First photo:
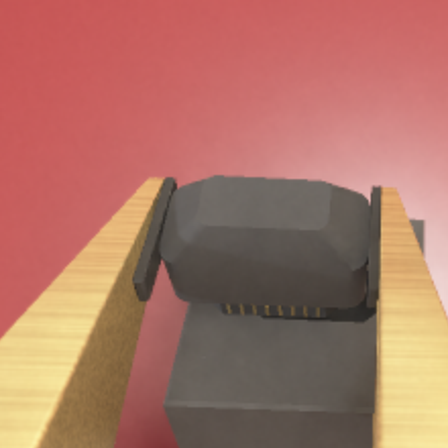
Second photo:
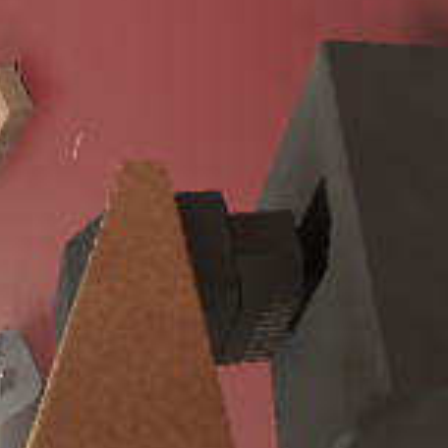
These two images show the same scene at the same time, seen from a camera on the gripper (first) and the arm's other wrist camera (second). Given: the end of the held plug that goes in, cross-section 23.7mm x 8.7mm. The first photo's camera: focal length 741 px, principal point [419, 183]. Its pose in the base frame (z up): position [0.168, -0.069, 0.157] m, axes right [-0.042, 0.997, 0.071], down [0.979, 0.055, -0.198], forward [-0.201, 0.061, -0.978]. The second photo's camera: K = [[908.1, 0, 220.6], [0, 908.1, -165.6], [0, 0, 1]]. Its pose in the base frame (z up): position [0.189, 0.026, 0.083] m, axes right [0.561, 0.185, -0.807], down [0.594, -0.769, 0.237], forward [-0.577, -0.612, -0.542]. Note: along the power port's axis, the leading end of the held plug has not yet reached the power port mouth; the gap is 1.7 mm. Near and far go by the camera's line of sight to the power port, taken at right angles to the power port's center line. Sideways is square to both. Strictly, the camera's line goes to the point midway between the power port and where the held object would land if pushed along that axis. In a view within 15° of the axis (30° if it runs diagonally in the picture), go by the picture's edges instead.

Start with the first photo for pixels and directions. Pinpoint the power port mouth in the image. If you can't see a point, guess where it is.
[316, 297]

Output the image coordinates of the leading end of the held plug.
[277, 292]

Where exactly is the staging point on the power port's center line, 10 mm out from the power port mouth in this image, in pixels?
[314, 262]

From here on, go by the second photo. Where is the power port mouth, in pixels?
[303, 263]

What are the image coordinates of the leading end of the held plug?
[278, 293]

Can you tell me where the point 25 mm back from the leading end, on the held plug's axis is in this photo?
[73, 311]

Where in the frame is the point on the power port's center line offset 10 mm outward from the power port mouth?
[221, 261]

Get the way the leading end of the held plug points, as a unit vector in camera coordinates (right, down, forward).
[0.97, 0.04, 0.25]

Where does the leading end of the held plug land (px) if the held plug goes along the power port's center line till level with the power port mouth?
[292, 293]

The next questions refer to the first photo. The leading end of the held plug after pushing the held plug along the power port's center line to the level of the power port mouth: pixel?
[278, 298]

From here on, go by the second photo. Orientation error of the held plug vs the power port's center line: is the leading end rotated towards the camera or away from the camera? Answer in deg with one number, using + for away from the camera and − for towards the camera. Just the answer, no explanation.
3

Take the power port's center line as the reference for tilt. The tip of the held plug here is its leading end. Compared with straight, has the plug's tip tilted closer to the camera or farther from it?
Farther from the camera.

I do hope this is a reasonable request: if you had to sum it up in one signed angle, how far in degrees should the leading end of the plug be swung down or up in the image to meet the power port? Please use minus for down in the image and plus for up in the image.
-5°

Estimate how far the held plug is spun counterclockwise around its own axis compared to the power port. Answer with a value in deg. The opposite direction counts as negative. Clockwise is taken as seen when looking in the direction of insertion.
1

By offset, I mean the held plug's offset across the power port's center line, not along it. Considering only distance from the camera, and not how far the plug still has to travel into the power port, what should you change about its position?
Move it closer to the camera

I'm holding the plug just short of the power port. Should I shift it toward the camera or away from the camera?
I should shift it toward the camera.
